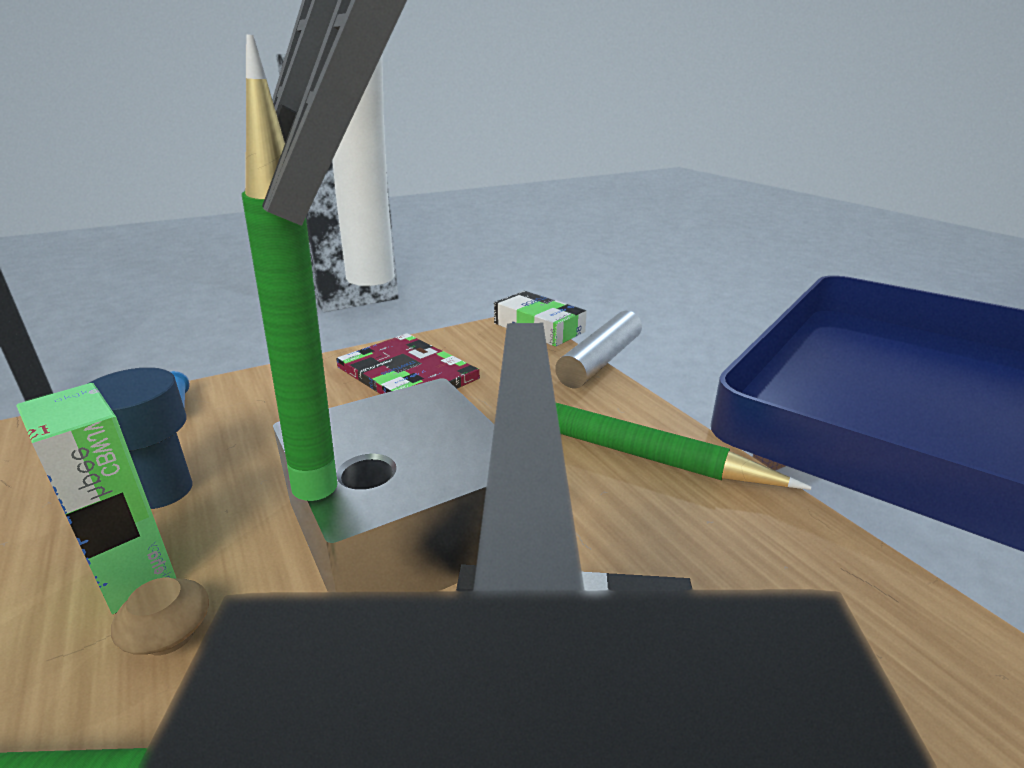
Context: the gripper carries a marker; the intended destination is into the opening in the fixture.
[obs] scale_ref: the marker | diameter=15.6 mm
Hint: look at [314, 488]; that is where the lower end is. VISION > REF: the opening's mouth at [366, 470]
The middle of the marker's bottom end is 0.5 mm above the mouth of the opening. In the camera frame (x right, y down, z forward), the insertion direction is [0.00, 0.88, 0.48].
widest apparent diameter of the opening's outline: 52 px
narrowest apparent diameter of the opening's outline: 30 px
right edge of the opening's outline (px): [391, 465]
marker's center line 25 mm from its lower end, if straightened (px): [303, 429]

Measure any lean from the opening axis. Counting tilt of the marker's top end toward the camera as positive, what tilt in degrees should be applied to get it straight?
-2°

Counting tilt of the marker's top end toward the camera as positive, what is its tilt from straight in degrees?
2°
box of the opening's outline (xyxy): [340, 456, 392, 486]
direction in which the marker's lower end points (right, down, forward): [-0.05, 0.86, 0.50]
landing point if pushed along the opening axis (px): [315, 489]

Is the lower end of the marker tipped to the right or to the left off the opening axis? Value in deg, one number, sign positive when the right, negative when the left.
-2
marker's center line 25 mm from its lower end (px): [306, 430]

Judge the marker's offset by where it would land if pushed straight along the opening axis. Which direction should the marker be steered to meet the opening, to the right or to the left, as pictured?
It should be steered to the right.

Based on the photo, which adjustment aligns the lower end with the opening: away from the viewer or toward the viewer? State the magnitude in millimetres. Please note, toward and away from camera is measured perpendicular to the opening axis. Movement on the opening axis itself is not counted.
4.7 mm away
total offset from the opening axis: 19.3 mm
